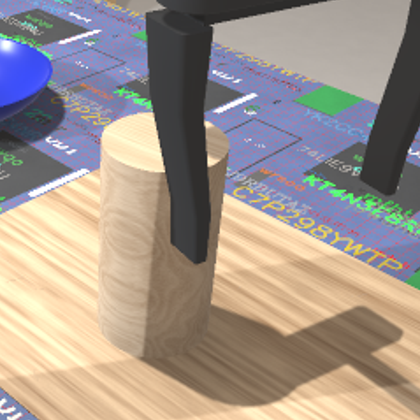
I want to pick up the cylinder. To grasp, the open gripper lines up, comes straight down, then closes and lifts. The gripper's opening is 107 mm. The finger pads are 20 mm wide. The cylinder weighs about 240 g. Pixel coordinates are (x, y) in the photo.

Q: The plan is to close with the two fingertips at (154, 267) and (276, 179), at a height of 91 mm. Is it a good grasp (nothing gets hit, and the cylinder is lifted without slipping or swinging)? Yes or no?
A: No
